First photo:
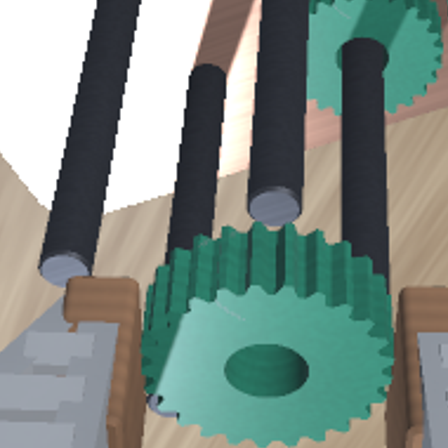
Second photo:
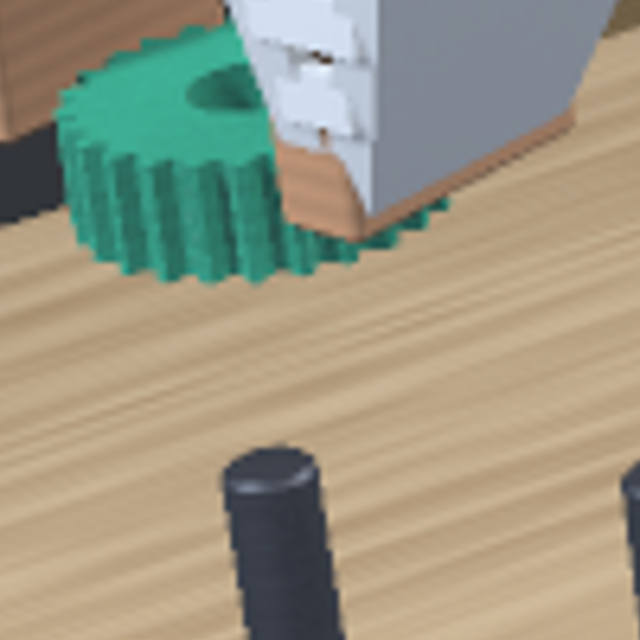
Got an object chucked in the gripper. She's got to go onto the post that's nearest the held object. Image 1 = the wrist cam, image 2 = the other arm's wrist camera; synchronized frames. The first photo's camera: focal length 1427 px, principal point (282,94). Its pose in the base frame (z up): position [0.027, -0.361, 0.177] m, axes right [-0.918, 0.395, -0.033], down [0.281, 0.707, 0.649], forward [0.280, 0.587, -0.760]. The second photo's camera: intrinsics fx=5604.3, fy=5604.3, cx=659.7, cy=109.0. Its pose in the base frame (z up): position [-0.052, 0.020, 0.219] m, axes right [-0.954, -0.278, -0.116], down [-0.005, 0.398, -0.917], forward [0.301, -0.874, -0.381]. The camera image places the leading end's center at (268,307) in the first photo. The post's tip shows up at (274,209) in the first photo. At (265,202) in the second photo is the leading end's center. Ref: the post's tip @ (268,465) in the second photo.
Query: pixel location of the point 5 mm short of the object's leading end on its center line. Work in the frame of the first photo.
(267,348)

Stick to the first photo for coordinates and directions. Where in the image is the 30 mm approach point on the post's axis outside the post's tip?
(261,446)

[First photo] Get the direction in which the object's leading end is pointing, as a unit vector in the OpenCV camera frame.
[0.02, -0.65, 0.76]

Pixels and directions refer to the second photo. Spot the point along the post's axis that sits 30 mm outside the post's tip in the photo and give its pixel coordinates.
(196,13)

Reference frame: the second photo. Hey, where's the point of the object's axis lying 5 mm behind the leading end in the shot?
(255,126)

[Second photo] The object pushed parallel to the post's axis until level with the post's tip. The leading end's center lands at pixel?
(303,444)

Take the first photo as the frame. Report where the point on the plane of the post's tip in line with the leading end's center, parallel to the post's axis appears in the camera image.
(275,187)

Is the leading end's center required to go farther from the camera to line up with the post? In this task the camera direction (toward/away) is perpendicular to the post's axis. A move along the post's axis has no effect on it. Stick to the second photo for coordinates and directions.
no

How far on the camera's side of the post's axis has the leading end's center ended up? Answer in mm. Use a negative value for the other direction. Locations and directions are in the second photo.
-2
